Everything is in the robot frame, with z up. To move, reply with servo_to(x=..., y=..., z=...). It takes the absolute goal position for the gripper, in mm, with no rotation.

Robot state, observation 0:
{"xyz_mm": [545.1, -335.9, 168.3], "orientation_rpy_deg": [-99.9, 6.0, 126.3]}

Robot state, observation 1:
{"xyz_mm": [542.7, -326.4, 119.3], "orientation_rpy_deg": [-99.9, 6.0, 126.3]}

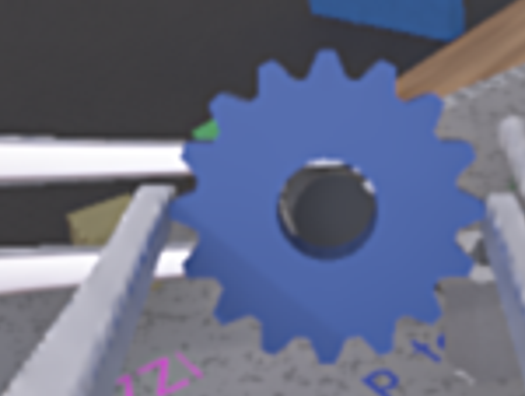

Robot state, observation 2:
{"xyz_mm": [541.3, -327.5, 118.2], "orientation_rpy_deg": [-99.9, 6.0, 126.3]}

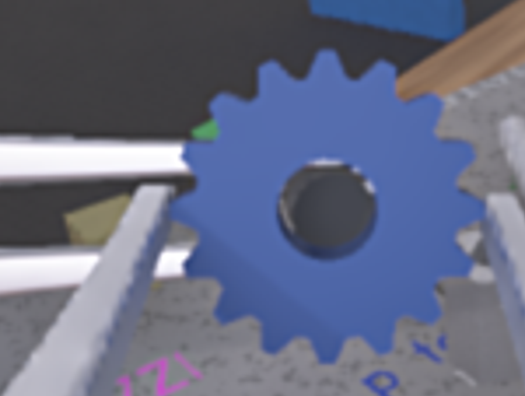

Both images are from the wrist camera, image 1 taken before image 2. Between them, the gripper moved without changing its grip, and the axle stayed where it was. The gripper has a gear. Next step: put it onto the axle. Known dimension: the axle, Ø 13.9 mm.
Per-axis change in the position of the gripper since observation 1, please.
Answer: [-1.4, -1.1, -1.1]

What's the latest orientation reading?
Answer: [-99.9, 6.0, 126.3]
